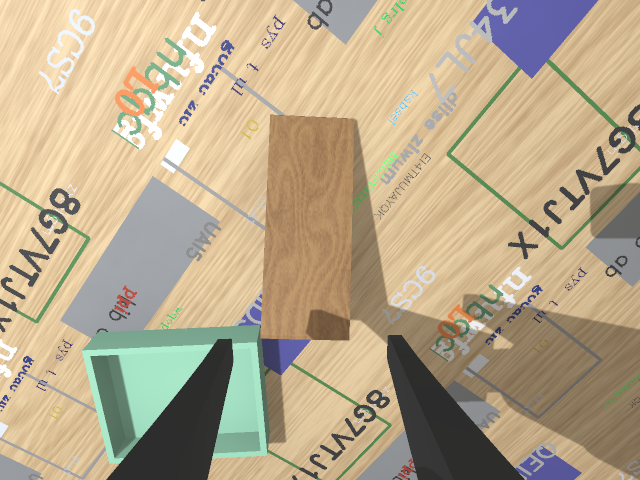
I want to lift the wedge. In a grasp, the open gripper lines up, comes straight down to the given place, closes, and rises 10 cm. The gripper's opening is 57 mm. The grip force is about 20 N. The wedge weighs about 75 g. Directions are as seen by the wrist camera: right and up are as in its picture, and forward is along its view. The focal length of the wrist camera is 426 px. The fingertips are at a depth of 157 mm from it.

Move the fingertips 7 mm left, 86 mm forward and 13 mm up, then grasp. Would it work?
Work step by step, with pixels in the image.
Open fingertips: (251, 287) and (351, 285)
Their height above the table: 14 mm
Way in: clear.
The fingers overlap it by 34 mm from their tips.
Width at the pads: 45 mm
Once gripped, the pads press on it head-on.
Weight: about 75 g
Center of mass: (307, 247), 25 mm horizontally from the middle of where it's gripped
The pads can hold that.
Answer: Yes.

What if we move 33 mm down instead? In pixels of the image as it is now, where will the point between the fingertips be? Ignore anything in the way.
(310, 437)

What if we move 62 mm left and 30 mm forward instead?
(171, 330)

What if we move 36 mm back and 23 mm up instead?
(307, 299)

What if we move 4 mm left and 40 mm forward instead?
(304, 325)
